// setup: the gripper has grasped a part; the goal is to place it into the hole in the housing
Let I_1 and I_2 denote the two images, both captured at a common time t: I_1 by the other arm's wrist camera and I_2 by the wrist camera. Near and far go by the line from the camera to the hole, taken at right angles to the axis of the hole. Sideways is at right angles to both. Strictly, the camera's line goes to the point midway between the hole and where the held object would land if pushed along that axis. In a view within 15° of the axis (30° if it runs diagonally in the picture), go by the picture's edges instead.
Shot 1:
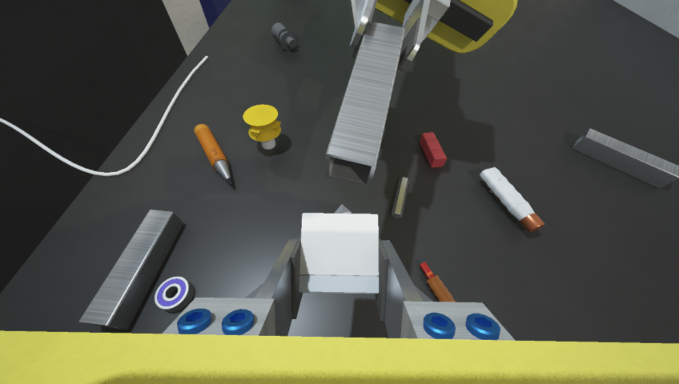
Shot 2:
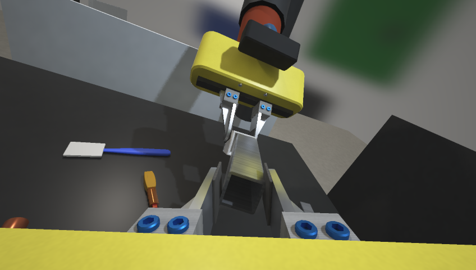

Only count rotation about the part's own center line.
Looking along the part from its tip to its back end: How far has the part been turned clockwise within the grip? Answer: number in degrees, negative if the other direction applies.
-17.6

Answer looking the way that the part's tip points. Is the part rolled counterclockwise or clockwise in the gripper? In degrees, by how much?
Clockwise, 17.6 deg

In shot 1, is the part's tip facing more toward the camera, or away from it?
Toward

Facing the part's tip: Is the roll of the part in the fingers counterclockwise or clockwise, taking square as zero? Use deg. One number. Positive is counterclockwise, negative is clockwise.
17.6

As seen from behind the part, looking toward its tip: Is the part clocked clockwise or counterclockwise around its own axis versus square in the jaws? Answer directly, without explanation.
Clockwise
